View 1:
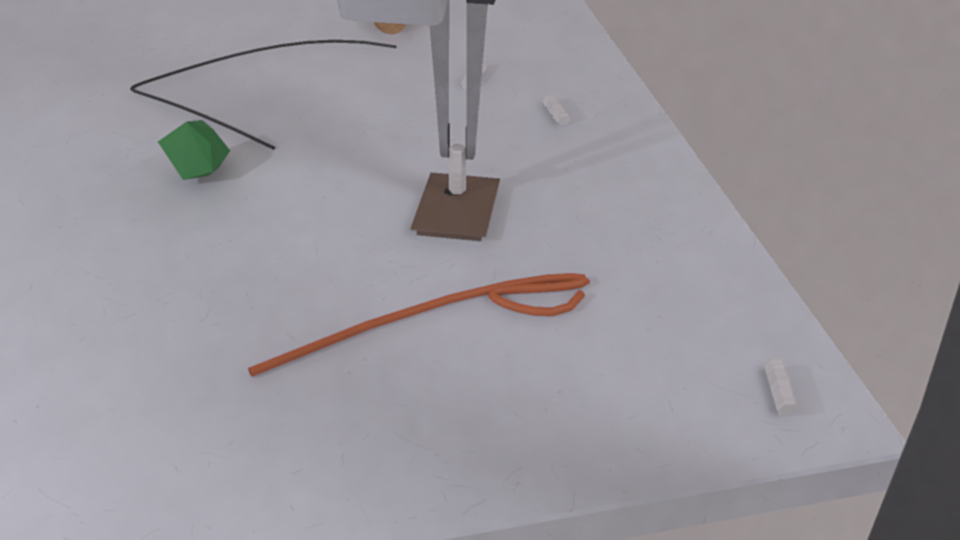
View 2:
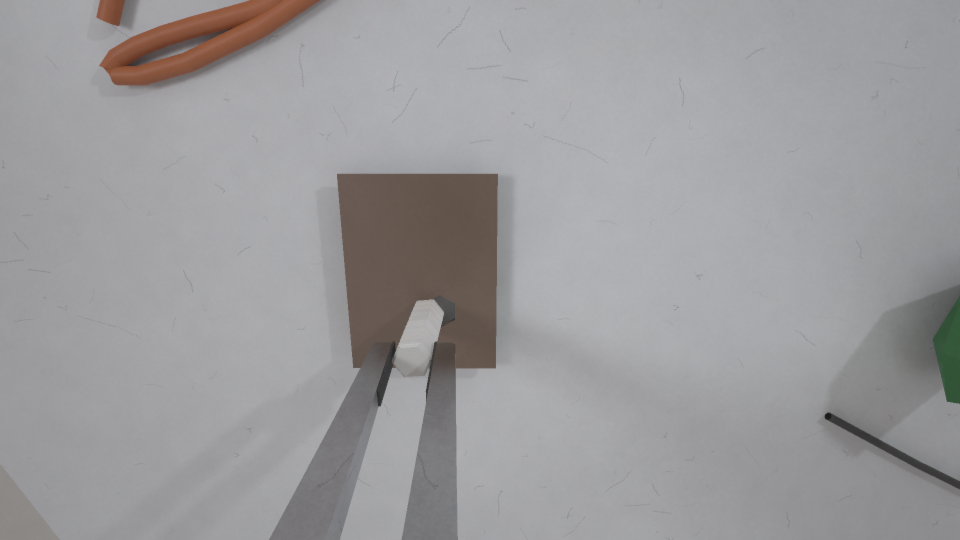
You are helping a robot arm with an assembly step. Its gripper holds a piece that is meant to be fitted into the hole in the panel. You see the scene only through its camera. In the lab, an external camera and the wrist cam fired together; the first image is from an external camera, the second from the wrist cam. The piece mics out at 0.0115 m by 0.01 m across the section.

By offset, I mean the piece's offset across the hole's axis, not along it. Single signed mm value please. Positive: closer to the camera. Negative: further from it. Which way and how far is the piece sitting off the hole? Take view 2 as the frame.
-1.1
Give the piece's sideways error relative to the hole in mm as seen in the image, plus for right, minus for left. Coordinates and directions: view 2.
-3.9 mm
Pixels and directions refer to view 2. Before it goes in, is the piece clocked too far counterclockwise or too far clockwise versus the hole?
clockwise
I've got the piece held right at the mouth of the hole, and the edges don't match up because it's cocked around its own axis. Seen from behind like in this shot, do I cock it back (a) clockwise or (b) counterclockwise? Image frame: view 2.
b
